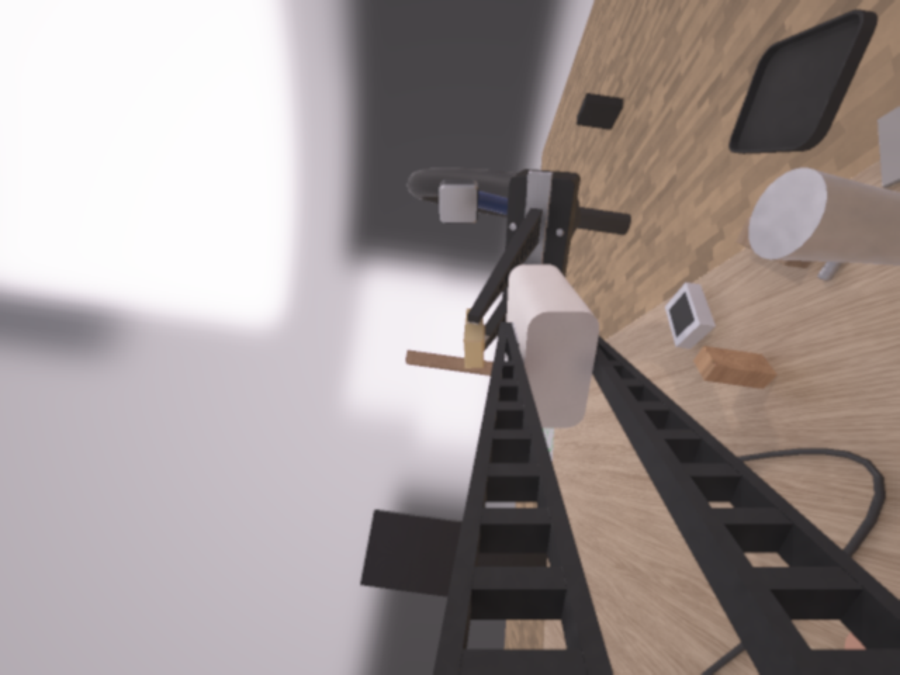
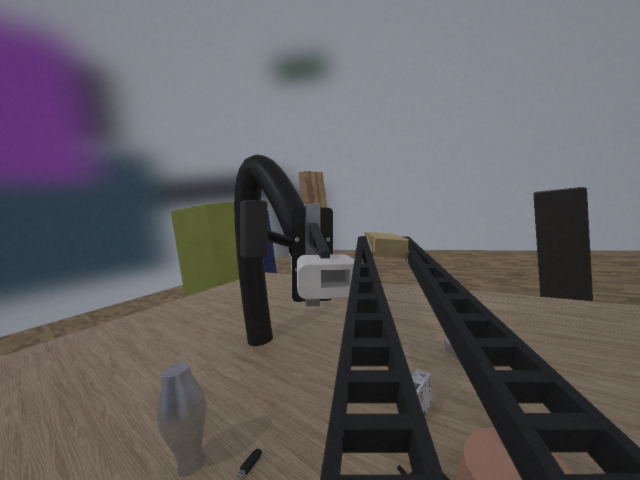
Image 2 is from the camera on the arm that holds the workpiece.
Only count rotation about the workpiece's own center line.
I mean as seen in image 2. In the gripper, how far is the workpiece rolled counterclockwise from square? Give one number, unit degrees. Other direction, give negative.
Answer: -3.7
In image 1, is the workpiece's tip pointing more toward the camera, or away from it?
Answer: Toward
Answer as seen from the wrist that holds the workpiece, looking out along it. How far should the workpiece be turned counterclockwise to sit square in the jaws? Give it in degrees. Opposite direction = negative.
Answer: 3.7
